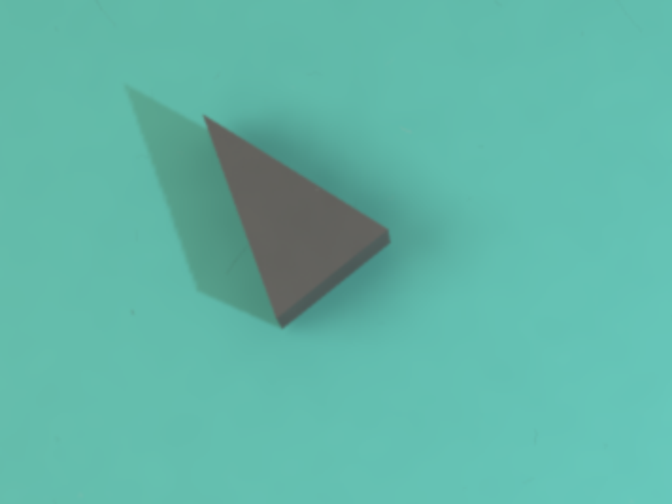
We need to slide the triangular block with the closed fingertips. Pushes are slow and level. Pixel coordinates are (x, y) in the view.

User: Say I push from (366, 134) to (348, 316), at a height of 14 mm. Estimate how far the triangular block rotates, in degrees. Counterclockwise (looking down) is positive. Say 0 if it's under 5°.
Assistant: -48
